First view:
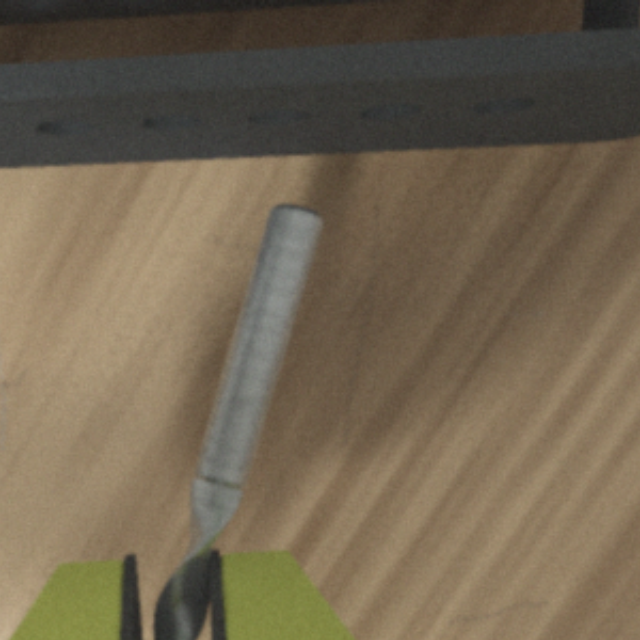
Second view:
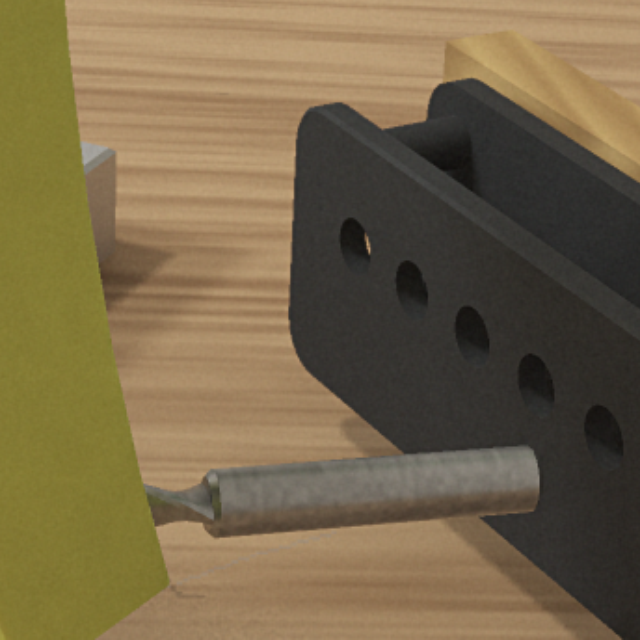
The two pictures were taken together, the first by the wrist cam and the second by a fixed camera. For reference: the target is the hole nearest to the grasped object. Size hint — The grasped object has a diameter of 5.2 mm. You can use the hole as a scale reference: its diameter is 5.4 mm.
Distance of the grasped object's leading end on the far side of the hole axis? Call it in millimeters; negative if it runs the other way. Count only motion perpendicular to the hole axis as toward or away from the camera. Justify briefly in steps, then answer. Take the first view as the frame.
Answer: The first view: leading end at x=298, y=210, hole at x=278, y=117
The second view: leading end at x=534, y=478, hole at x=603, y=437
Let g be the gap along the axis, d the offset away from the first view's camera, and s the offset to the right in the first view
s ≈ 2.0 mm
In the first view it looks 8.0 mm out along the axis: 0.97 g + 0.23 d = 8.0
In the second view it looks 1.6 mm across the axis (down is positive): 0.86 d + 0.52 s = 1.6
Solving: g = 8.1 mm, d = 0.7 mm
So: +0.7

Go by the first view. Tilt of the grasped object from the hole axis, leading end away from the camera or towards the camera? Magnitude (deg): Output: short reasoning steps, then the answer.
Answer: If it were straight, the grasped object would be seen about 81° from end-on
It's seen about 77° from end-on
Its rear end leans 81 - 77 = 4° towards the camera, so its leading end points away from the camera
So: 4 deg away

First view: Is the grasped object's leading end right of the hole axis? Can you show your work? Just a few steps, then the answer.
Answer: Leading end at x=298, y=210, hole at x=278, y=117
Gap along the axis ≈ 8.1 mm
Pushed straight in, it lands at x=301, y=117
Its miss has a component of 23.0 px right
Scale that way ≈ 11.3 px/mm
Offset = 23.0 / 11.3 = 2.0 mm
So: yes

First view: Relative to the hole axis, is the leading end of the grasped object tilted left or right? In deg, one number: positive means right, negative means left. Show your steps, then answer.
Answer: Leading end at x=298, y=210
30 mm back along its center line: x=206, y=524
If it were straight, that would be at x=287, y=534
The difference has a component of 81.1 px left
At about 10.46 px/mm, that's 81.1 / 10.46 = 7.8 mm
Its rear end leans asin(7.8 / 30) = 15° that way, so its leading end points right
So: +15
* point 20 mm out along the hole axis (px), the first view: x=271, y=343
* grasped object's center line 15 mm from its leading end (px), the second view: x=348, y=492
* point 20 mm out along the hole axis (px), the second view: x=390, y=497
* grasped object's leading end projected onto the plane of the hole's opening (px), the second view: x=618, y=454
